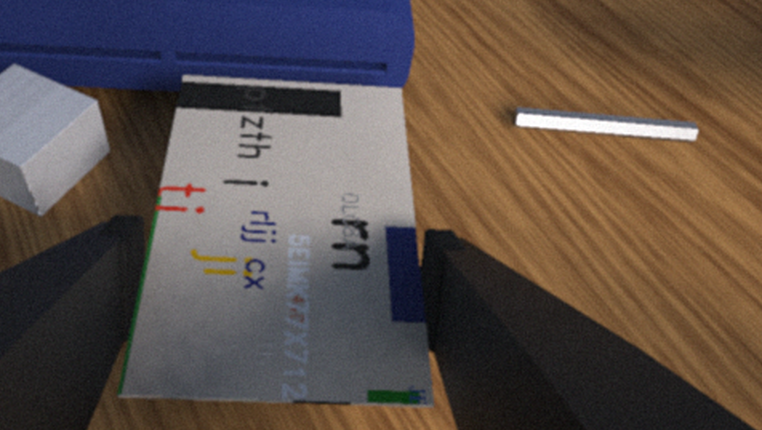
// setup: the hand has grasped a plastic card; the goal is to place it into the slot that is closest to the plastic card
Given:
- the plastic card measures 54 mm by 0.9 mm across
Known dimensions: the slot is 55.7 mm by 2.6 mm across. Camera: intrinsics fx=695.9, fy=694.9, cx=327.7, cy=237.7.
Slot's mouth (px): [281, 63]
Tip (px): [293, 82]
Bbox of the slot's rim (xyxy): [175, 54, 385, 72]
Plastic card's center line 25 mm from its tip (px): [289, 152]
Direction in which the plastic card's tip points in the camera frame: [0.00, -0.78, 0.63]
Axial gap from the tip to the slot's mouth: 13.9 mm
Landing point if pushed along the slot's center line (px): [294, 47]
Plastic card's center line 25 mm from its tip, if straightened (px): [290, 154]
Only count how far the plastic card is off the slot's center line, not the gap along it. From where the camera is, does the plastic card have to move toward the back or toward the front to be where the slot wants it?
back
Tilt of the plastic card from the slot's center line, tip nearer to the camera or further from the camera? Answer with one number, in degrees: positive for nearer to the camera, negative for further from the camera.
-1
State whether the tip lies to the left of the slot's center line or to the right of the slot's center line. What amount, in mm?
3.4 mm right
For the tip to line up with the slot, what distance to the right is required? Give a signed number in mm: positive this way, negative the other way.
-3.4
